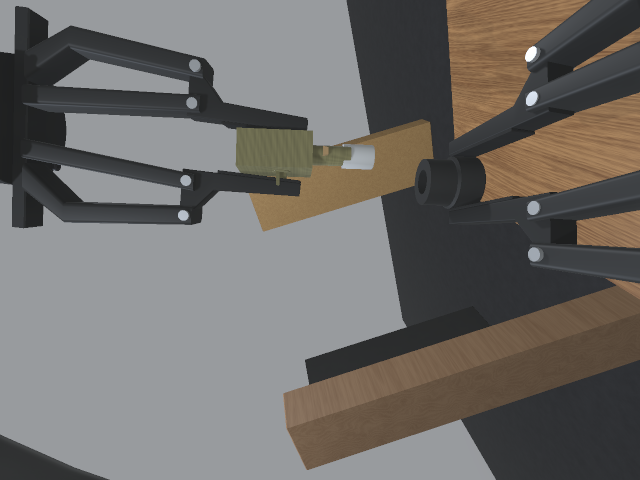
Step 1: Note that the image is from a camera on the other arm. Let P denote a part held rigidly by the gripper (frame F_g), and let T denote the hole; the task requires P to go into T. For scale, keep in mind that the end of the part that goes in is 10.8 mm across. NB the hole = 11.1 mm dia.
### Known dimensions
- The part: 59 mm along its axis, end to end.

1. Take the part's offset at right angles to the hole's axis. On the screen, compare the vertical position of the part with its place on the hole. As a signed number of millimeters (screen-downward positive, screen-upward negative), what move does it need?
+10.2 mm

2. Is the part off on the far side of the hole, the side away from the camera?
Yes

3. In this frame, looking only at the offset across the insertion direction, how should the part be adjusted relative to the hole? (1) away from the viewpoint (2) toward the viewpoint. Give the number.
2

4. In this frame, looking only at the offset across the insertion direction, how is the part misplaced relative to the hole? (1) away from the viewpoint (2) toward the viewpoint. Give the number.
1
